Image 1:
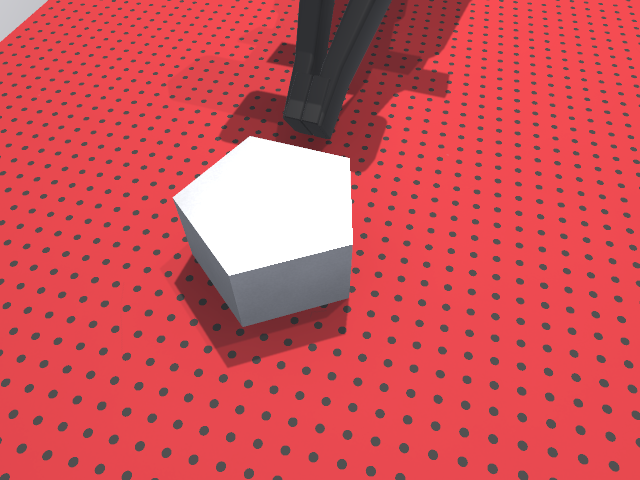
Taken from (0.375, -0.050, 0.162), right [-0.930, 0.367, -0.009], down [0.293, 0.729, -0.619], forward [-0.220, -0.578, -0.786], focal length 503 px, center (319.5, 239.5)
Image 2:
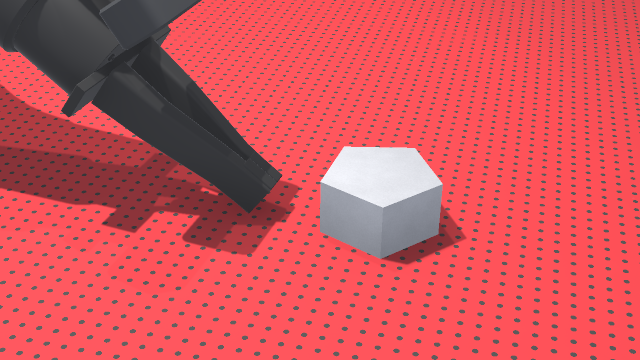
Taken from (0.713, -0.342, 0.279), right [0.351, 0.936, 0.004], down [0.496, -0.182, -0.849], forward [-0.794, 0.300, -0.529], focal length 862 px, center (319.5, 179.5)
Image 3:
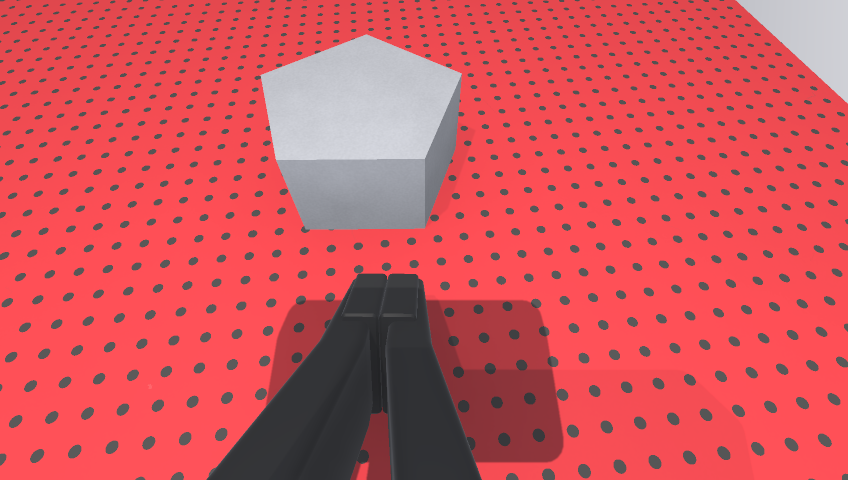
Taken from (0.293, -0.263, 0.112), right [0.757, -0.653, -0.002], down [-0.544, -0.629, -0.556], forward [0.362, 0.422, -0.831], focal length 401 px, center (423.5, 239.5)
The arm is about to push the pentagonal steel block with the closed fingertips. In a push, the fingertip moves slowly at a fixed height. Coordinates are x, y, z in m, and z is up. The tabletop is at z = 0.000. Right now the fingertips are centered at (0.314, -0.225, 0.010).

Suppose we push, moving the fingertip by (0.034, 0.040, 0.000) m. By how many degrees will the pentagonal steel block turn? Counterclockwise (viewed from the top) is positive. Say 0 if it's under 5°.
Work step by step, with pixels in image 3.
The push goes from (388, 317) to (395, 173).
In image 3, it goes mostly up.
The center of mass is at (365, 135). Projected to the push's height, it's at (367, 148).
The push's line passes right of the center of mass.
Pushing up, right of the center of mass, turns it counterclockwise.
Answer: 7
